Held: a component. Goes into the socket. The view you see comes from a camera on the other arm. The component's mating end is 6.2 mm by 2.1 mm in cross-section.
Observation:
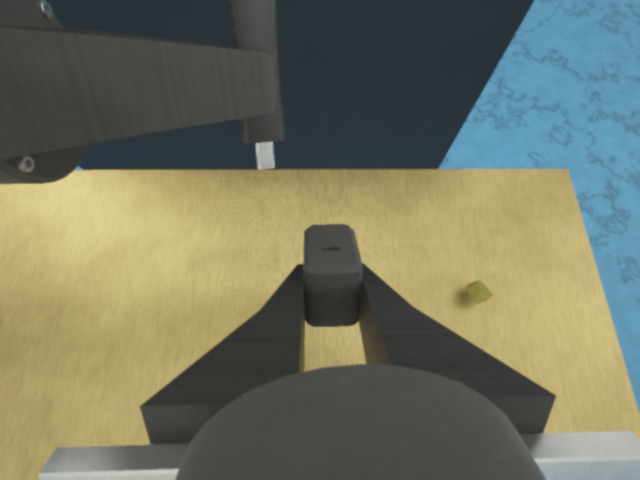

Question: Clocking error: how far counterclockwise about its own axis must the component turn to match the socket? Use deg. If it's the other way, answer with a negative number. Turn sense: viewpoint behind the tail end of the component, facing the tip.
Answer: -18

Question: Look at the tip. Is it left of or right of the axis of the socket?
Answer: Left

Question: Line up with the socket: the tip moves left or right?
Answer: Right

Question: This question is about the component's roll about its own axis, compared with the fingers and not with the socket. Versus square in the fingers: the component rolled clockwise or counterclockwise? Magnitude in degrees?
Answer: Counterclockwise, 18 degrees

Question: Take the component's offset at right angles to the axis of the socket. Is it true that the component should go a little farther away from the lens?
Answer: No
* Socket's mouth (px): x=331, y=248
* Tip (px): x=266, y=168
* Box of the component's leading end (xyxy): [257, 166, 274, 169]
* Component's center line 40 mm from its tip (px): x=255, y=41
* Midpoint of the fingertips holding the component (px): x=276, y=82
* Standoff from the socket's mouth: 0.0231 m
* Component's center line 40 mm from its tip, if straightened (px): x=255, y=41
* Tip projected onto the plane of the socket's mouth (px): x=270, y=224
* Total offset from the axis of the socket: 0.0299 m
